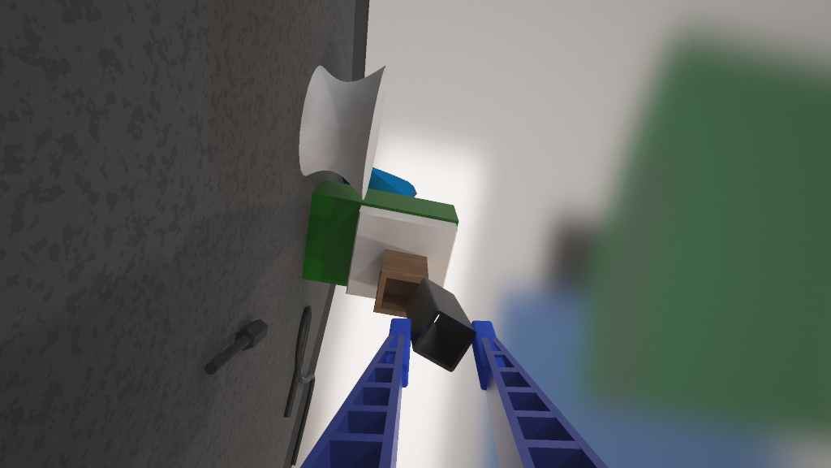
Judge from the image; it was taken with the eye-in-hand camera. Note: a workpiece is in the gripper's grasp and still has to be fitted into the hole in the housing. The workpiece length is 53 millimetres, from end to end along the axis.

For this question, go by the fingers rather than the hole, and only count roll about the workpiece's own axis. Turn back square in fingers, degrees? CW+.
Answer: -31°
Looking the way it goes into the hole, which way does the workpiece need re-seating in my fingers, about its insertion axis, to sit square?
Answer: Counterclockwise
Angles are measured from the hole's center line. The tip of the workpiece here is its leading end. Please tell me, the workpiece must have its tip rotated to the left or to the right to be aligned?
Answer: To the right.
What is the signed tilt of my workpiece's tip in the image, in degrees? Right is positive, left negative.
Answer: -5°
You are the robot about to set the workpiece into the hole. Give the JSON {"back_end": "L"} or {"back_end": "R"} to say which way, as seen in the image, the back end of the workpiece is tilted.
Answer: {"back_end": "R"}
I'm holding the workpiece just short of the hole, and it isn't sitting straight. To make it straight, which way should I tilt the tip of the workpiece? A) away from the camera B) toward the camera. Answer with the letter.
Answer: B
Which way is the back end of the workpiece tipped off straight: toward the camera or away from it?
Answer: The back end is tipped toward the camera.
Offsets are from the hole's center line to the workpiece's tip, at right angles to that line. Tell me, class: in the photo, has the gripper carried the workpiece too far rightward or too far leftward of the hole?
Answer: It has carried it too far rightward.
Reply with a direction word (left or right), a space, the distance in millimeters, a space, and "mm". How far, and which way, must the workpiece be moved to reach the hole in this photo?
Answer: left 16.4 mm
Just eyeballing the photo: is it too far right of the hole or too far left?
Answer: It's too far right.
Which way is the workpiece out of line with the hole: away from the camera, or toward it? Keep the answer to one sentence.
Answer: It is out of line toward the camera.
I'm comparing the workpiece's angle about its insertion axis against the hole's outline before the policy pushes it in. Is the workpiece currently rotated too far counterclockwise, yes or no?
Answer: No.
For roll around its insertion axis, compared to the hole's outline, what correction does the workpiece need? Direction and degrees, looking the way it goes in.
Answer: Counterclockwise 21°
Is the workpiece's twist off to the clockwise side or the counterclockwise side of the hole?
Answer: clockwise
